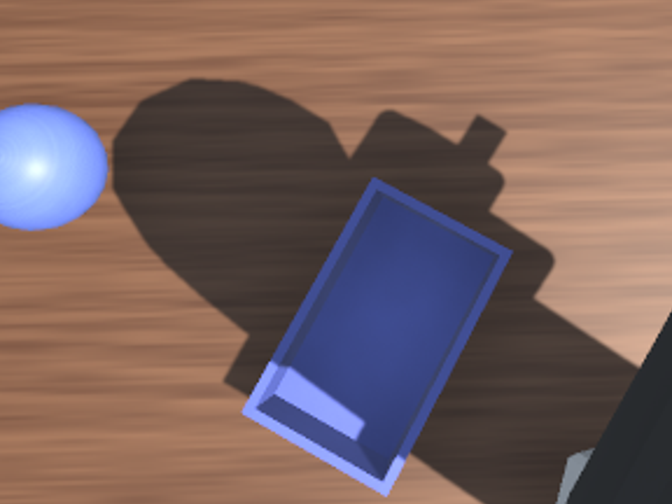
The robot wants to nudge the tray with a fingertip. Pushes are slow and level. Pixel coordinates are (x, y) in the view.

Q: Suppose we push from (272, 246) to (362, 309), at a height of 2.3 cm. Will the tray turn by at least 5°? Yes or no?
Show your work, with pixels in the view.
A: In the view, it goes mostly right.
The center of mass is at (384, 326).
The push's line passes through the center of mass.
Pushing right, through the center of mass, slides it with almost no turn.
Answer: No
